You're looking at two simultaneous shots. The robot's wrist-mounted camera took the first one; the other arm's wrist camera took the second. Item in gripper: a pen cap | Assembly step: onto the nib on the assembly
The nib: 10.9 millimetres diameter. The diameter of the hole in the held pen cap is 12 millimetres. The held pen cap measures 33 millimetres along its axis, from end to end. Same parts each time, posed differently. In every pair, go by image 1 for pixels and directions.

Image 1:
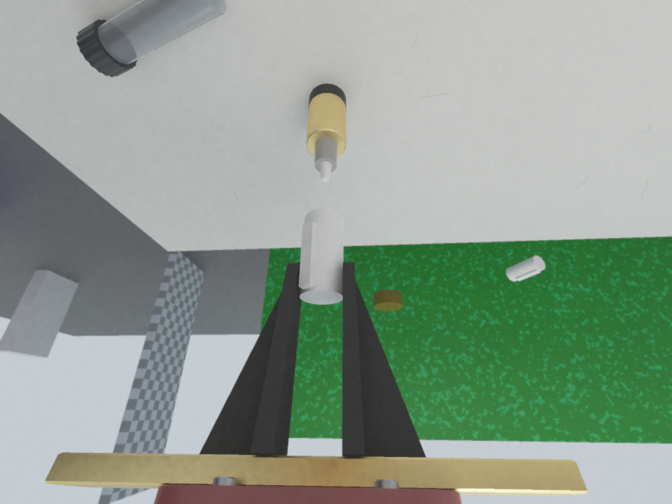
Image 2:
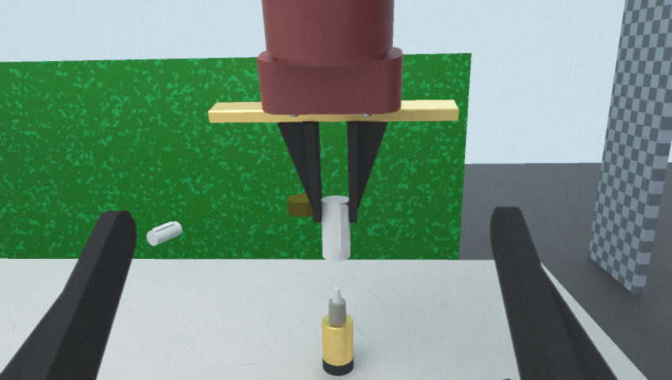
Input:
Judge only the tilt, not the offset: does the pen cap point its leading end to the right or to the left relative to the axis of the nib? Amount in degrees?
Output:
0.0°
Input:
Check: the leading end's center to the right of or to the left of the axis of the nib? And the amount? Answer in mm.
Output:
0 mm
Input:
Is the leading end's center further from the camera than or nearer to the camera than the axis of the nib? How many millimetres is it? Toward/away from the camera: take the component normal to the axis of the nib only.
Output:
0 mm
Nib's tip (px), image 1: (325, 179)
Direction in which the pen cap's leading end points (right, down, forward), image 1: [0.01, -0.89, 0.46]

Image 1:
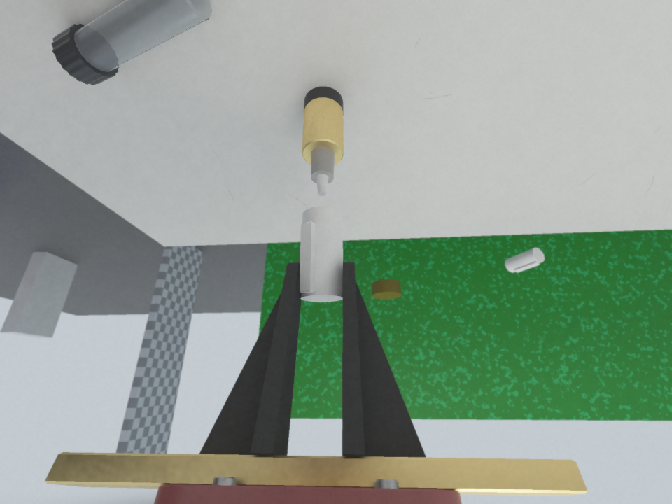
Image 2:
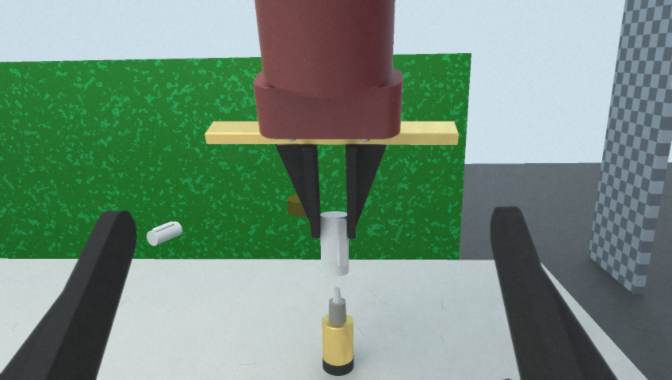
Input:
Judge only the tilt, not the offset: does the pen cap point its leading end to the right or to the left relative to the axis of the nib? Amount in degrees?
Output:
Left, 1.0°
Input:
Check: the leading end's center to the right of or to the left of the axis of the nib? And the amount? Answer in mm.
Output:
0 mm
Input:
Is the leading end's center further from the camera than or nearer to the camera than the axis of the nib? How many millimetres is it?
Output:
Nearer, 4 mm
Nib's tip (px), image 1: (322, 193)
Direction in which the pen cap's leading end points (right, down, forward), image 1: [-0.01, -0.95, 0.30]

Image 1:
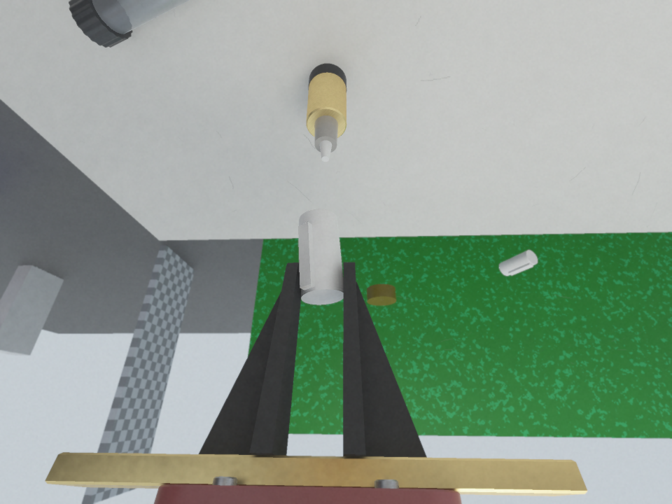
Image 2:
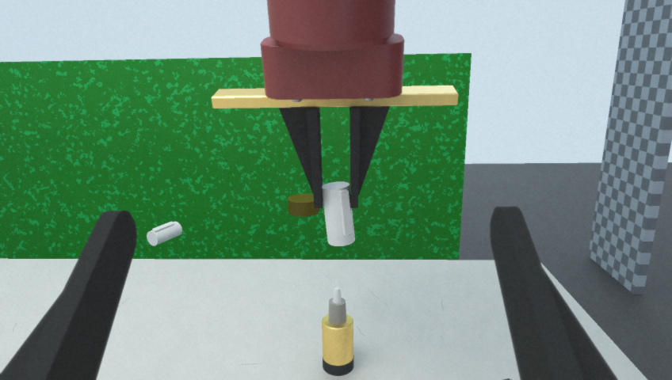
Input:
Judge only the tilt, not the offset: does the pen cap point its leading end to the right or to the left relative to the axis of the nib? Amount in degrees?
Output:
Left, 5.0°
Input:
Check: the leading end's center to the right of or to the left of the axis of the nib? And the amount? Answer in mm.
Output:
Left, 2 mm
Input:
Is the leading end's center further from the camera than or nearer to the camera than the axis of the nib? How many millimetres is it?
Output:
Further, 6 mm
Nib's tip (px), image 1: (325, 159)
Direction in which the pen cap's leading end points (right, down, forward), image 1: [-0.08, -0.88, 0.47]
